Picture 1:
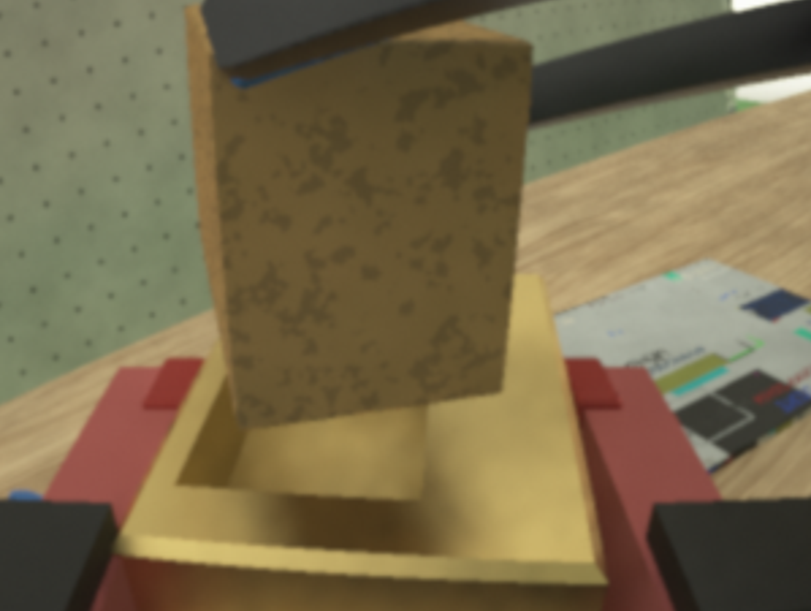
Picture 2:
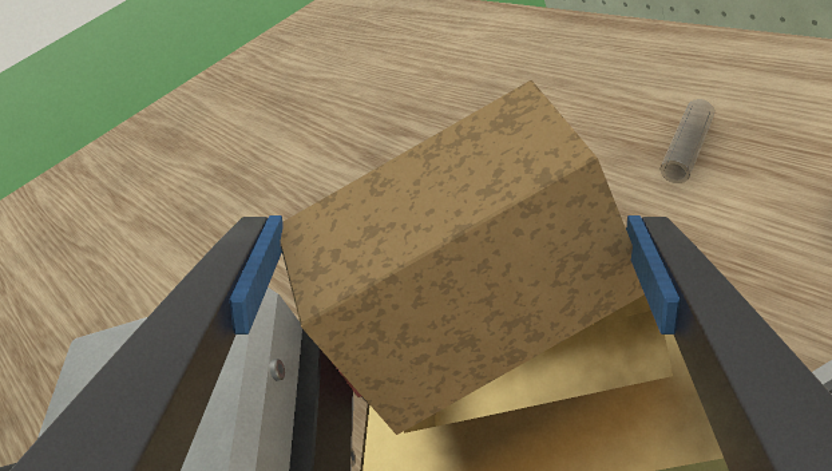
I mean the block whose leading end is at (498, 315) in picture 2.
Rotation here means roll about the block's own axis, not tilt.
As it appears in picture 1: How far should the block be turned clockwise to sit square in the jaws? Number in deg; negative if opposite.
19.7
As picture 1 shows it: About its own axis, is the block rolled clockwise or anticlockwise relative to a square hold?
anticlockwise
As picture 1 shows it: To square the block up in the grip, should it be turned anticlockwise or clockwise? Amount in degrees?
clockwise, 19.7 degrees
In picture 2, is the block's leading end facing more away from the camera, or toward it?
away
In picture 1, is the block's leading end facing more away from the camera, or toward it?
away
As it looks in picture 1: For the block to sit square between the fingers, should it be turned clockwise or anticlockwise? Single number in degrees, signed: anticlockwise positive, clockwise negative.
-19.7
